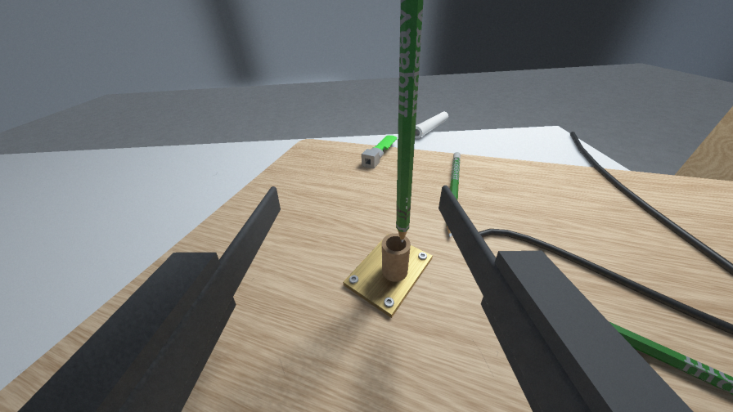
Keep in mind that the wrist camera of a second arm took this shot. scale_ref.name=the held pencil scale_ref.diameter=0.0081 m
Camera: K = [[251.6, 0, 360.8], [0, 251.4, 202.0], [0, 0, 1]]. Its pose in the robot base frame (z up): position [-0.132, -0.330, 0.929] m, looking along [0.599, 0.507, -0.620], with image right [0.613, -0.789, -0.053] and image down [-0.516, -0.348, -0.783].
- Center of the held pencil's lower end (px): (402,242)
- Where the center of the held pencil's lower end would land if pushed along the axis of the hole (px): (402,242)
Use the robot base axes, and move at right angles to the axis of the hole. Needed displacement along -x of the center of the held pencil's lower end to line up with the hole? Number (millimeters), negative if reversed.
3.1
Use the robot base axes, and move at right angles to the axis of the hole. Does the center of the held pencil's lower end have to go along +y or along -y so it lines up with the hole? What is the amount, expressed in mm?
+y, 2.5 mm
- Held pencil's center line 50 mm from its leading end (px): (404,174)
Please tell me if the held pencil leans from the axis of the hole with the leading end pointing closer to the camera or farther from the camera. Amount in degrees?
Closer, 2.0°
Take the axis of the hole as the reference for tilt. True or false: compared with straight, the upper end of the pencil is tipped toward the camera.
False
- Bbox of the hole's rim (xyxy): [385, 236, 406, 251]
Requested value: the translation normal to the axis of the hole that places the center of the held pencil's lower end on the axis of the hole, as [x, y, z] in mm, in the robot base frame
[-3.1, 2.5, 0.0]
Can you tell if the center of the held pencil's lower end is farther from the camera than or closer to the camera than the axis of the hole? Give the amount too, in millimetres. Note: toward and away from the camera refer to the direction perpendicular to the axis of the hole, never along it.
Farther, 1.5 mm
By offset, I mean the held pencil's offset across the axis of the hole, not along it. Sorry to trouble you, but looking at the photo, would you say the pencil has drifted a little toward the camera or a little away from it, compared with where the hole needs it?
away
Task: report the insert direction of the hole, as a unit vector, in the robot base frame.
[0.00, 0.00, -1.00]
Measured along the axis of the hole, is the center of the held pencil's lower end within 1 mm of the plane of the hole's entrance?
Yes
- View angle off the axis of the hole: 42.4°
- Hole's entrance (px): (396,243)
